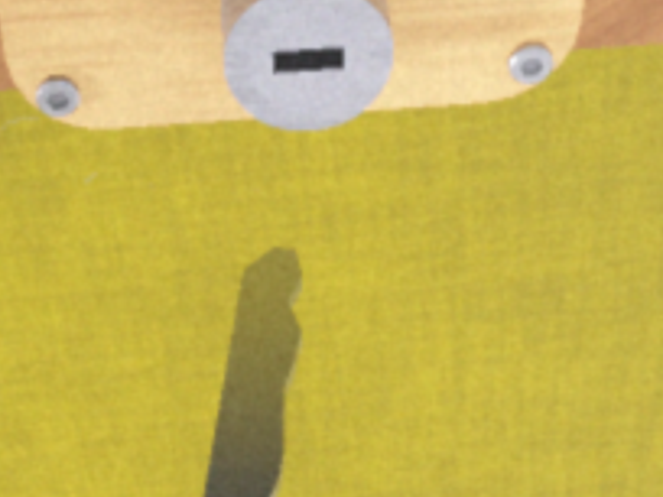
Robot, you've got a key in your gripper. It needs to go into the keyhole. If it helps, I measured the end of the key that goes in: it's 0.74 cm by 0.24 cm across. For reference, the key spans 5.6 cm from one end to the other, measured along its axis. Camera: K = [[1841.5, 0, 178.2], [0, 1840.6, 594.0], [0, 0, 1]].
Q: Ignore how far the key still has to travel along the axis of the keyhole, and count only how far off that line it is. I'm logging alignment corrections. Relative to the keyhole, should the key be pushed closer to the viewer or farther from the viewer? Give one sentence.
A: It should be pushed closer to the viewer.
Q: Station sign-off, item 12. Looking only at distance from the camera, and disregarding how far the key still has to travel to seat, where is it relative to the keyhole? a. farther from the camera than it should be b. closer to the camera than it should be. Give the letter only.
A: a
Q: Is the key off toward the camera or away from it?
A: away
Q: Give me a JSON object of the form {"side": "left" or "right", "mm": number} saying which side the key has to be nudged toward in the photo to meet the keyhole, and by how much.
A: {"side": "right", "mm": 4}
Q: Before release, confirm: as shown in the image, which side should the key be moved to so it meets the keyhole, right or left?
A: Right
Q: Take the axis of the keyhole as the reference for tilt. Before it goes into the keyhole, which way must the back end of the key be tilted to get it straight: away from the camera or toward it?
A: The back end must be tilted 14° toward the camera.
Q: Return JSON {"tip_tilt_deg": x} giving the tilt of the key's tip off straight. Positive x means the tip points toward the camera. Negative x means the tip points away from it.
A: {"tip_tilt_deg": 14}
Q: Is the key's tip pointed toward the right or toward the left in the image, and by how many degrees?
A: Toward the right, 11°
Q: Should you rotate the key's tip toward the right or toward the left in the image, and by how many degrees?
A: Toward the left, 11°
